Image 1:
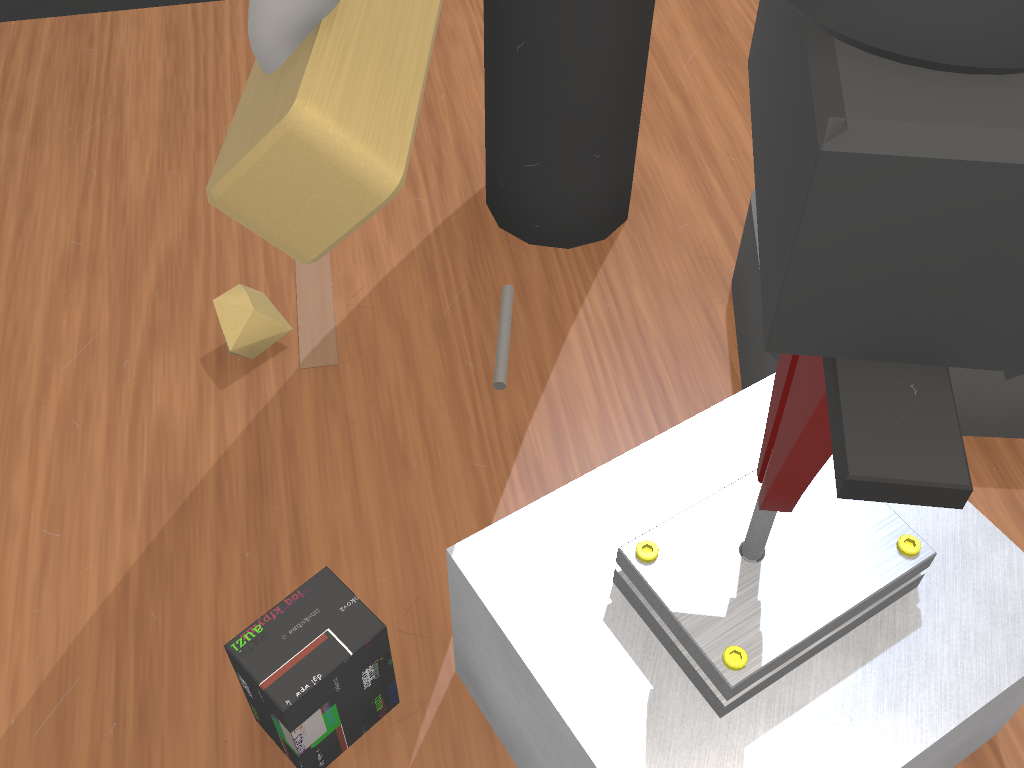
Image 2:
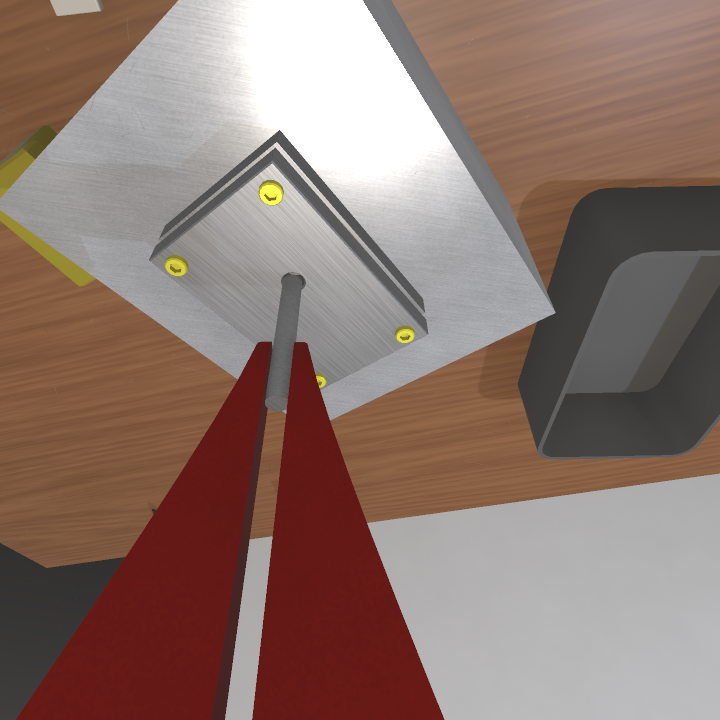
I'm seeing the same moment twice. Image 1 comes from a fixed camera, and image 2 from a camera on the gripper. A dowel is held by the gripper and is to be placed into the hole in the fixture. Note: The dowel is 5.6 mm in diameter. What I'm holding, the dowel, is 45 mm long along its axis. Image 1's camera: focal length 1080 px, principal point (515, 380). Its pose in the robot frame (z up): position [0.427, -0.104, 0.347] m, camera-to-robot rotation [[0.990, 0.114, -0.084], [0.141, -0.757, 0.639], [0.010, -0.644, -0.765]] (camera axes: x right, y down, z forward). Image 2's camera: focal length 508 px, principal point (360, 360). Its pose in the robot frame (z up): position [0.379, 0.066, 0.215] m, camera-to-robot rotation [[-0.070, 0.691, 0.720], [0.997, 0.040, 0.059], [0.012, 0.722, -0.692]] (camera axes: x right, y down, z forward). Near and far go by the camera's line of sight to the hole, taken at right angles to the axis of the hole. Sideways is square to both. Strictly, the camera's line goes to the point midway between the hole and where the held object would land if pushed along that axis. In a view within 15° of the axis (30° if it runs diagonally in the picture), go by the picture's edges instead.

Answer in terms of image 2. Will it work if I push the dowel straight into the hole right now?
Yes. It's lined up and straight, so guide it straight in.
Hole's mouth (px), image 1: (752, 551)
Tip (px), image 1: (752, 551)
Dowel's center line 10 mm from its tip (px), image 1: (758, 531)
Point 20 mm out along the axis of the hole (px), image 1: (766, 509)
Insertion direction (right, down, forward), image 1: [-0.01, 0.64, 0.77]
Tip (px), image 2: (292, 282)
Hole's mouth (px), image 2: (293, 282)
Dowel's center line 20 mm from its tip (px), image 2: (286, 329)
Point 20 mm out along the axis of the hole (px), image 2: (287, 329)
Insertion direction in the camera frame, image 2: [-0.01, -0.72, 0.69]
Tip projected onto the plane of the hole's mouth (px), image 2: (292, 282)
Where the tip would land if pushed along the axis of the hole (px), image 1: (752, 551)
